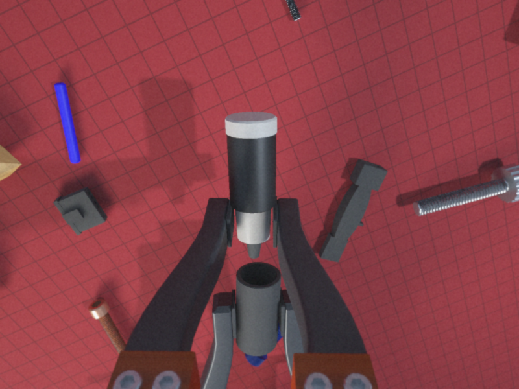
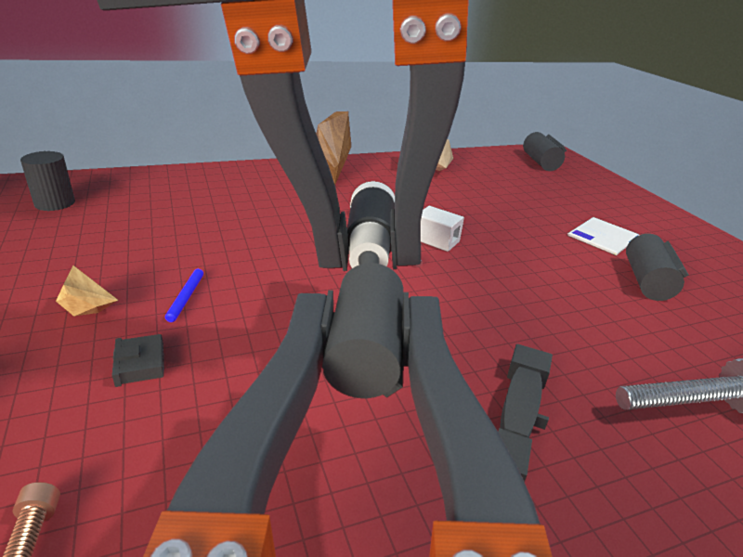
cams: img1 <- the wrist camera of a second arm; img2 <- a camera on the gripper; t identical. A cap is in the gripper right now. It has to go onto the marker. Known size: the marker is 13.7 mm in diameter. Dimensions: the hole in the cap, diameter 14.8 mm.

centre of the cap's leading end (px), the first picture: (258, 274)
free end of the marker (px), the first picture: (254, 255)
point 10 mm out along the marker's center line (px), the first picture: (254, 276)
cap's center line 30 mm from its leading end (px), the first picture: (256, 331)
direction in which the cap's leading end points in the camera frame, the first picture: [0.03, -0.92, -0.39]
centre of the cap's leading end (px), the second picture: (372, 289)
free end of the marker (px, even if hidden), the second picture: (367, 274)
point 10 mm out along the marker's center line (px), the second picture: (366, 292)
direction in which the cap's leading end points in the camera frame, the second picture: [0.08, -0.52, 0.85]
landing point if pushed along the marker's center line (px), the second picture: (373, 274)
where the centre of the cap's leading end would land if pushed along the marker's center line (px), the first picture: (258, 255)
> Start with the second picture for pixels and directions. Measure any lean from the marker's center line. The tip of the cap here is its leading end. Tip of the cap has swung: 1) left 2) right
2
